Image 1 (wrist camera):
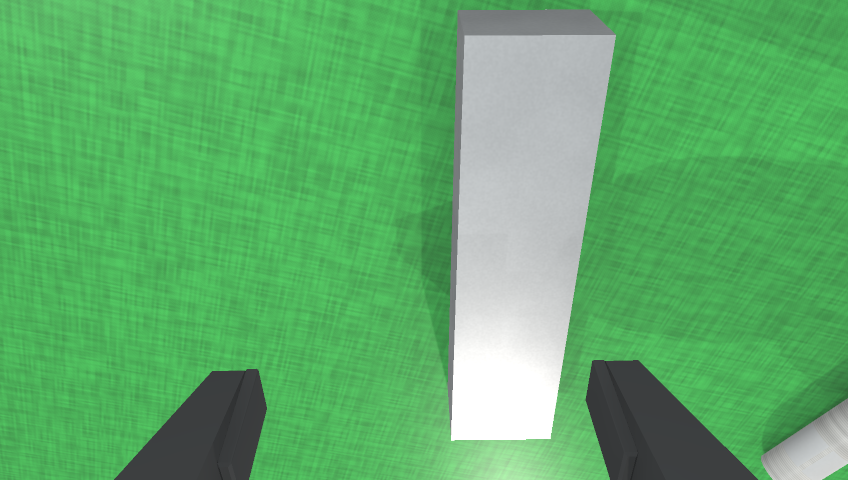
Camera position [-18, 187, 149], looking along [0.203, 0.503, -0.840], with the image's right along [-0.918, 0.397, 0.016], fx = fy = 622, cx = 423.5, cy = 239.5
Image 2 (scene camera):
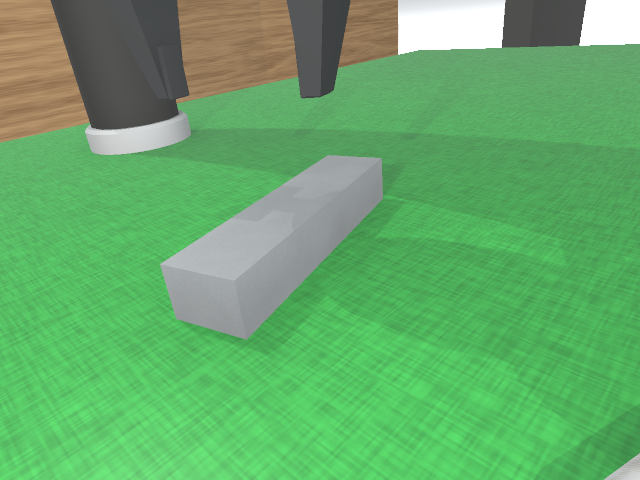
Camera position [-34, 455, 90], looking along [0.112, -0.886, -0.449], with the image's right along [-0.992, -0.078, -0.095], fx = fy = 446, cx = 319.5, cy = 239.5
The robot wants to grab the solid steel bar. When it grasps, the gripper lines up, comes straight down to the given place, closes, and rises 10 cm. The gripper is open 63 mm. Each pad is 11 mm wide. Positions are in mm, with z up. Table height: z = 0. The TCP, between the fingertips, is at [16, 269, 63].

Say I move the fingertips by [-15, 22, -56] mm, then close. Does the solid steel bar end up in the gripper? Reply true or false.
true

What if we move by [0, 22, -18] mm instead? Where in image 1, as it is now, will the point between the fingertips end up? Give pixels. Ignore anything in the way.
[461, 388]

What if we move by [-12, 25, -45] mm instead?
[502, 309]

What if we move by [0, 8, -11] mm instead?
[439, 370]

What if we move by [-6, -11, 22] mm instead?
[434, 431]
